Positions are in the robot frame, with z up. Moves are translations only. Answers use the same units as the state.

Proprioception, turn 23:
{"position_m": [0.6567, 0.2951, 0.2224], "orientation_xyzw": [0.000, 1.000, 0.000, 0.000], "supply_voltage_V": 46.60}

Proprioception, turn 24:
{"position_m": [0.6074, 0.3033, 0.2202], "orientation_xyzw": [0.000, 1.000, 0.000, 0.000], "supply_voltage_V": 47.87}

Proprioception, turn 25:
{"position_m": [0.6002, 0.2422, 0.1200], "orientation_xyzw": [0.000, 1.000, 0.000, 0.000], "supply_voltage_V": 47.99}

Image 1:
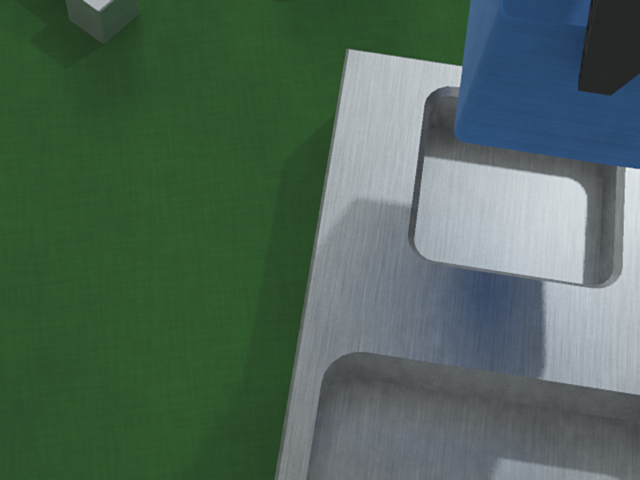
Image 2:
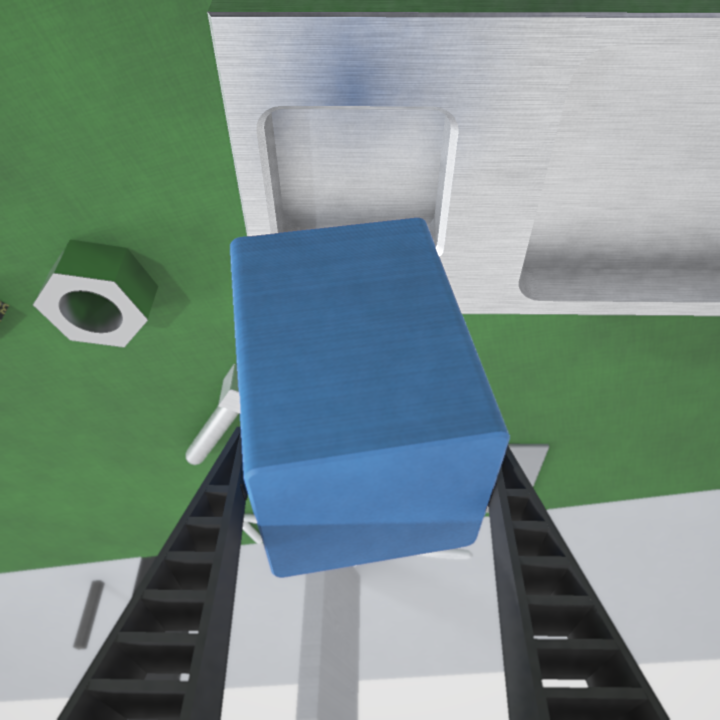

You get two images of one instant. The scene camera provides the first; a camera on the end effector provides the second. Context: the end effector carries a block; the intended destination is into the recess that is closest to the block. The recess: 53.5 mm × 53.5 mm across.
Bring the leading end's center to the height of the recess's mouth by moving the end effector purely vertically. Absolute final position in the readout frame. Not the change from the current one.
[0.6002, 0.2422, 0.0742]
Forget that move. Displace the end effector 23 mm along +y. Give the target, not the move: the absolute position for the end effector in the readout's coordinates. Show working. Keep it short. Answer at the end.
Now at [0.6002, 0.2422, 0.1200]
Move by [0.0000, 0.0230, 0.0000]
x: 0.6002 + 0.0000 = 0.6002
y: 0.2422 + 0.0230 = 0.2652
z: 0.1200 + 0.0000 = 0.1200
Answer: [0.6002, 0.2652, 0.1200]
